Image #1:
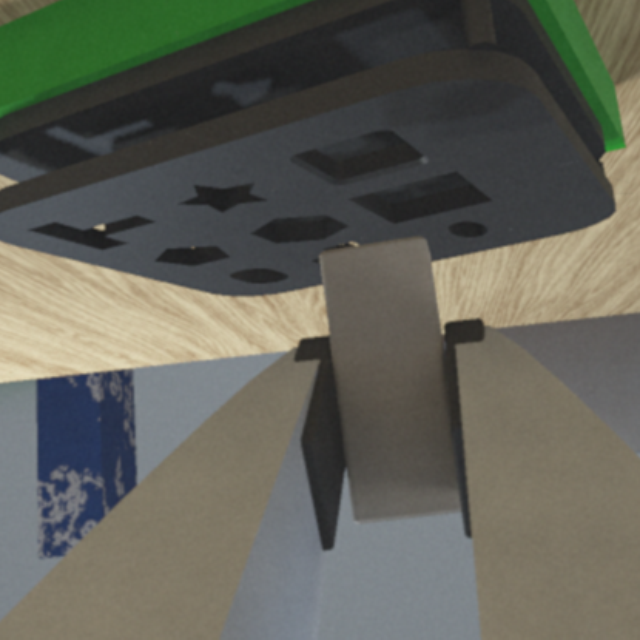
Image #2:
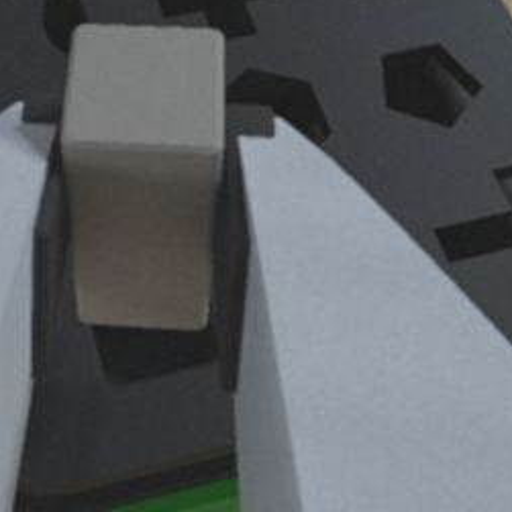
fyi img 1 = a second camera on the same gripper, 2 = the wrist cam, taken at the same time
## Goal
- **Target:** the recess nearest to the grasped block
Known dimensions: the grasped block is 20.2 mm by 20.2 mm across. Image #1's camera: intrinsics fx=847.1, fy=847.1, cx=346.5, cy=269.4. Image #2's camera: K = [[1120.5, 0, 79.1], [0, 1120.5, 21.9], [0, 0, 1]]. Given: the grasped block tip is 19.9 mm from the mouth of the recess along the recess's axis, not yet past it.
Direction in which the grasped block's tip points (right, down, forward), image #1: [-0.13, -0.98, 0.17]
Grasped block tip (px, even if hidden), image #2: (144, 270)
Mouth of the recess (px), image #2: (149, 315)

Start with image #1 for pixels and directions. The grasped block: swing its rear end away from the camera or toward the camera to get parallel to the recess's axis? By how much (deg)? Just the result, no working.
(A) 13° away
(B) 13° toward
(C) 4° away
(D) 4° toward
D

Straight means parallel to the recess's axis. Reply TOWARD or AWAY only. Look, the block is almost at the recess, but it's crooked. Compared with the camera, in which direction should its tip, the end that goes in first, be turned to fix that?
AWAY
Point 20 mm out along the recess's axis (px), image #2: (152, 266)

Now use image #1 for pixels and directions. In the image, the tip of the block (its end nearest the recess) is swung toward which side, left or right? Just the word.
left

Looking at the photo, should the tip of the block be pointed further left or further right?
It should be pointed further right.
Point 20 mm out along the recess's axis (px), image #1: (371, 254)

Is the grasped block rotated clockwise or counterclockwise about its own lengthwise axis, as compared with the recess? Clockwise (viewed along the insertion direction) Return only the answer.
Clockwise
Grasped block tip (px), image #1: (376, 252)
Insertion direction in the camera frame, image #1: [-0.10, -0.97, 0.24]
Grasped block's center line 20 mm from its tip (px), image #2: (144, 205)
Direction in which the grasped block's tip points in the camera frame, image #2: [0.04, 0.65, 0.75]
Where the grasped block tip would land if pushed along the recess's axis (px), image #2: (142, 318)
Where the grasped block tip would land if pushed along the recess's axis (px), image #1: (366, 157)

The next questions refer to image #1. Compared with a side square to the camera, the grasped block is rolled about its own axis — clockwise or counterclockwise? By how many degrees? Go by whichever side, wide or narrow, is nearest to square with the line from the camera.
5° counterclockwise

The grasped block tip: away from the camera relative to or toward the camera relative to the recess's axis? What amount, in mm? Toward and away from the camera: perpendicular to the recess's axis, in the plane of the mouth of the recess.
0.8 mm toward

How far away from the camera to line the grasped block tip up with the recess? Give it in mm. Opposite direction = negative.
0.8
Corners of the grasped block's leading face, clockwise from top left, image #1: (321, 251), (421, 235), (427, 253), (337, 267)
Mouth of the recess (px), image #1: (360, 159)
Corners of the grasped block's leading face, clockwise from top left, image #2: (91, 217), (203, 223), (202, 328), (81, 321)
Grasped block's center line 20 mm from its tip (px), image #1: (390, 353)
